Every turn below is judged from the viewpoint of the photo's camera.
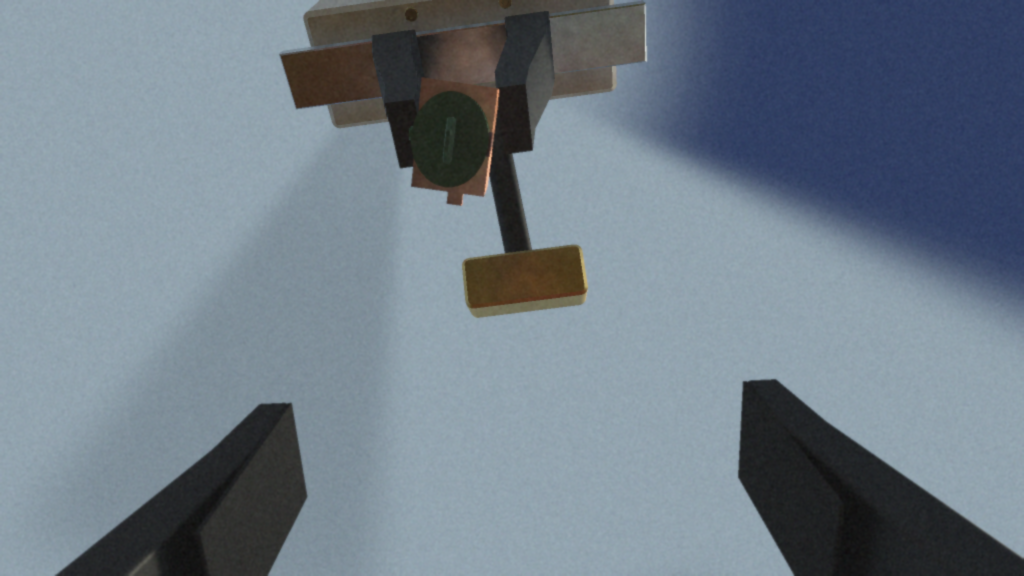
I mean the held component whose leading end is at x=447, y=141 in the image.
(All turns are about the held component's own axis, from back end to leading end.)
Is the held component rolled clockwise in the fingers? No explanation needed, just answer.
Yes
